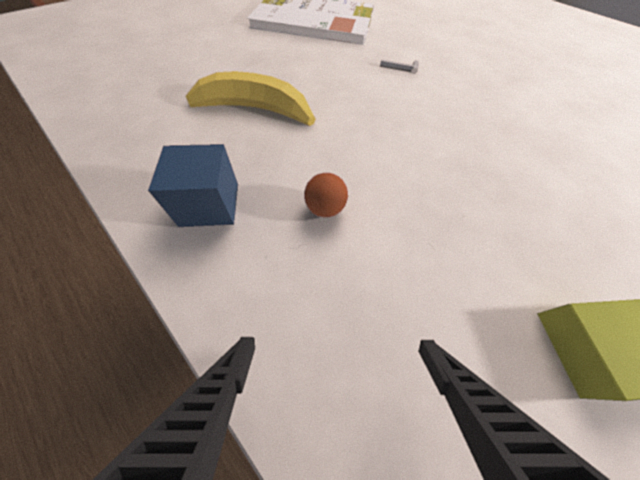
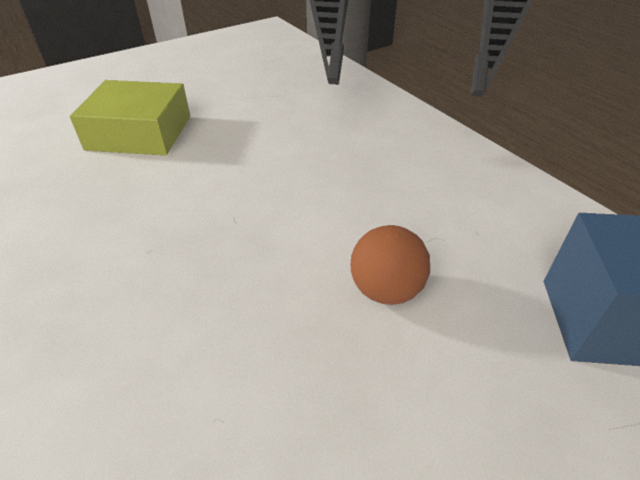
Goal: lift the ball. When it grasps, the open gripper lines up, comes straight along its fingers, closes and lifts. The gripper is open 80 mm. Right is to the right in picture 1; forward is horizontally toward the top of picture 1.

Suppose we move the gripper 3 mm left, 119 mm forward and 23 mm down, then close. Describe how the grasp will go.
It's held firmly, and lifts cleanly.

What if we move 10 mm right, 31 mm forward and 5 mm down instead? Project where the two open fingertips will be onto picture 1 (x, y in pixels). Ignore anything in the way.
[281, 285] and [421, 288]

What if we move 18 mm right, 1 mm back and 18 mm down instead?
[293, 349] and [437, 351]

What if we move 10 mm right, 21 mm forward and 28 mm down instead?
[284, 313] and [410, 315]
